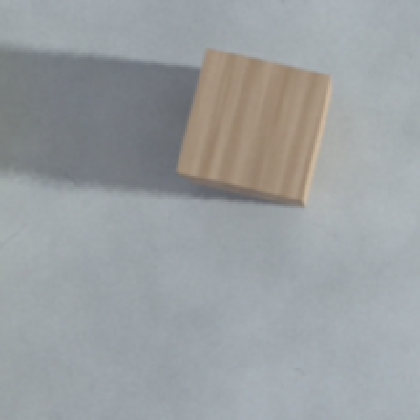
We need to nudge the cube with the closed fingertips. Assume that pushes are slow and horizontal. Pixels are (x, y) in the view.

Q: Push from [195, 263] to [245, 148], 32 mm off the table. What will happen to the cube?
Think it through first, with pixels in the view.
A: In the view, it goes mostly up.
The center of mass is at [257, 130]. Projected to the push's height, it's at [255, 126].
The push's line passes through the center of mass.
Pushing up, through the center of mass, slides it with almost no turn.
Answer: It slides along with almost no turn.
